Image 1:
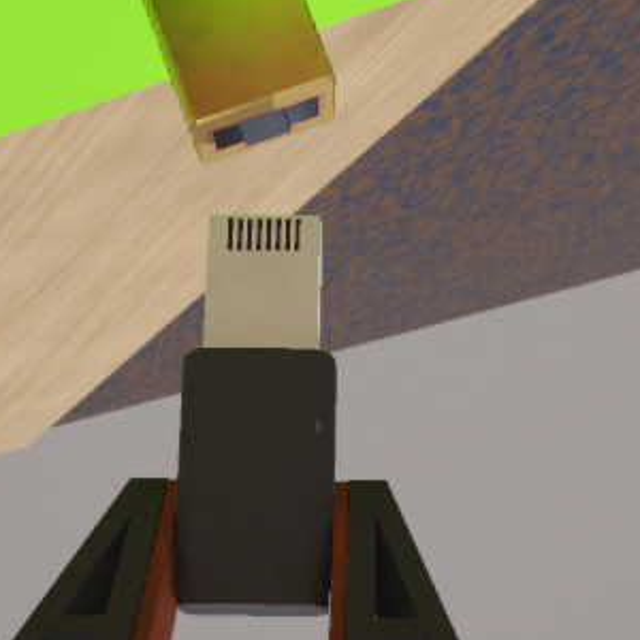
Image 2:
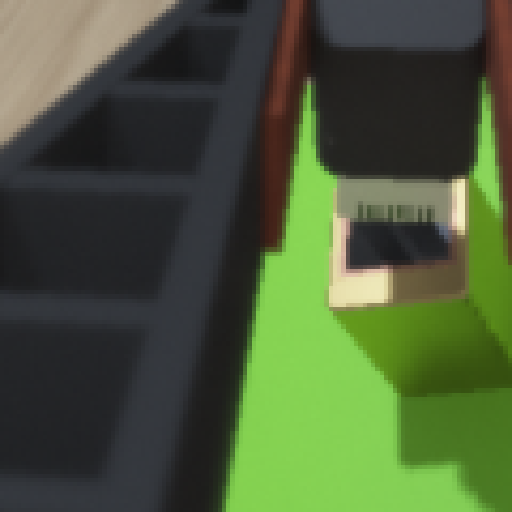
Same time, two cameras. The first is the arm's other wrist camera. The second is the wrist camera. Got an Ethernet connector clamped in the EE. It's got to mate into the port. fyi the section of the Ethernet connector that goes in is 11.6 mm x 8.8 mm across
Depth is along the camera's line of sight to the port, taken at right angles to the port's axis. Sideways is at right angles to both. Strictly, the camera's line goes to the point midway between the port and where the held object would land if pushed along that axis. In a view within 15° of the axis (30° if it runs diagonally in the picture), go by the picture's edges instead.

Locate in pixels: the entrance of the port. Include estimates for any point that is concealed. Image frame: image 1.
(266, 123)
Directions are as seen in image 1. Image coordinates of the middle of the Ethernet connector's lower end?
(266, 224)
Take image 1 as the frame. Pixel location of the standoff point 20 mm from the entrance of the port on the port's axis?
(330, 292)
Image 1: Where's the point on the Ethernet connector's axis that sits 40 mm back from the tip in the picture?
(253, 609)
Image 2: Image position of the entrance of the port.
(397, 236)
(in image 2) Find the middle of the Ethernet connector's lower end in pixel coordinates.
(395, 191)
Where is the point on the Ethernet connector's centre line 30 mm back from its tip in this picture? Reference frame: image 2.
(397, 47)
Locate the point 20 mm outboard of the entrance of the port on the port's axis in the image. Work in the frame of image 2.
(328, 140)
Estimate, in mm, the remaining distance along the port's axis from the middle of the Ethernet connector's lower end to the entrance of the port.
10.9 mm
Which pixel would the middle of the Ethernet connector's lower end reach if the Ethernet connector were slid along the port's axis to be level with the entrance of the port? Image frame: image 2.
(431, 242)
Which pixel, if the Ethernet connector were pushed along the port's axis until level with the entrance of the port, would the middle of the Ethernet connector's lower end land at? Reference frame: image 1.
(232, 131)
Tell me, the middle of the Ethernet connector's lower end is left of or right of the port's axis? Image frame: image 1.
left
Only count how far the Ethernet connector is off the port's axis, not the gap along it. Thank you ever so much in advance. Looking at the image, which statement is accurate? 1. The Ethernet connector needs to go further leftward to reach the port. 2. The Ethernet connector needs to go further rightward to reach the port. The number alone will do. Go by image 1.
2
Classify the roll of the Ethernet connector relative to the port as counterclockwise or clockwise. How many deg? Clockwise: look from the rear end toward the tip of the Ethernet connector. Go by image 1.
0°
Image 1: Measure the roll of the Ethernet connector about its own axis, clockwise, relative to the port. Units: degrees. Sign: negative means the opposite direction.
0
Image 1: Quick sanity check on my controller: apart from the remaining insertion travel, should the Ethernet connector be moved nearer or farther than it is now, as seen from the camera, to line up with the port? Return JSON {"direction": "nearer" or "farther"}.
{"direction": "farther"}
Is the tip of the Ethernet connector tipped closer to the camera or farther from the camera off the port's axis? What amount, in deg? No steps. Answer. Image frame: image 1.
farther, 7°
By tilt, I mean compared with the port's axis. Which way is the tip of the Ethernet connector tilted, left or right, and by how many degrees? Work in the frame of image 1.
Right, 21 degrees
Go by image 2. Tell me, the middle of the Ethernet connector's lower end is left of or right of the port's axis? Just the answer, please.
right
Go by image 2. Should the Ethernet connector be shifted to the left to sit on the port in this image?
Yes
